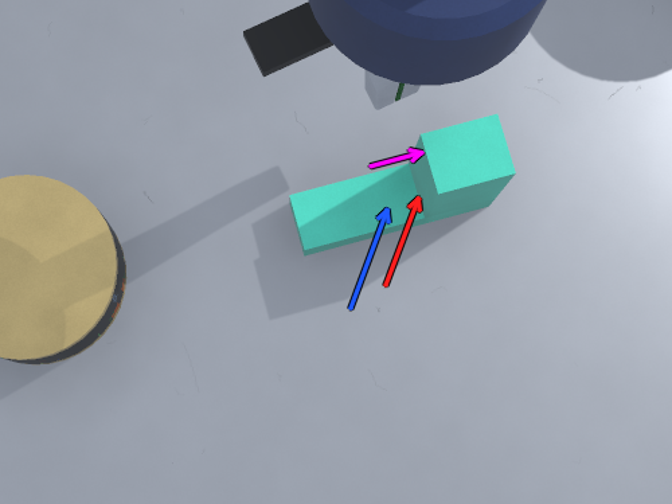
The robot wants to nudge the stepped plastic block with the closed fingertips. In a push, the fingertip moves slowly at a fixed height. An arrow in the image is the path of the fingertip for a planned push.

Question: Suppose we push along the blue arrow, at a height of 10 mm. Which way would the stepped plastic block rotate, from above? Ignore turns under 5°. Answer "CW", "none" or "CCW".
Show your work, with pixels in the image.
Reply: The push goes from [350, 308] to [387, 209].
In the image, it goes mostly up.
The center of mass is at [425, 184]. Projected to the push's height, it's at [421, 192].
The push's line passes left of the center of mass.
Pushing up, left of the center of mass, turns it clockwise.
Answer: CW
